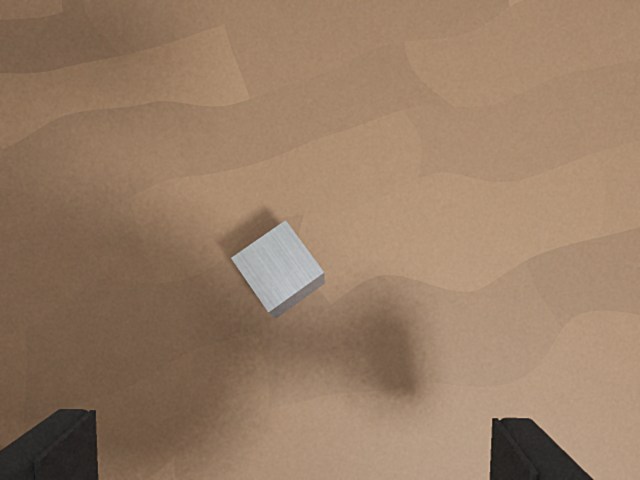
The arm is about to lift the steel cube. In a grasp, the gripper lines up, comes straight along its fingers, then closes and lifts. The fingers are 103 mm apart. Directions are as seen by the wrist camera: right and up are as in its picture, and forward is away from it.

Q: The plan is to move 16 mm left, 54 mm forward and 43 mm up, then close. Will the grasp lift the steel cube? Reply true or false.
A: true

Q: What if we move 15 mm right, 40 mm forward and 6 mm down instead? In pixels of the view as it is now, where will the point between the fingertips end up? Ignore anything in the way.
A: (343, 421)
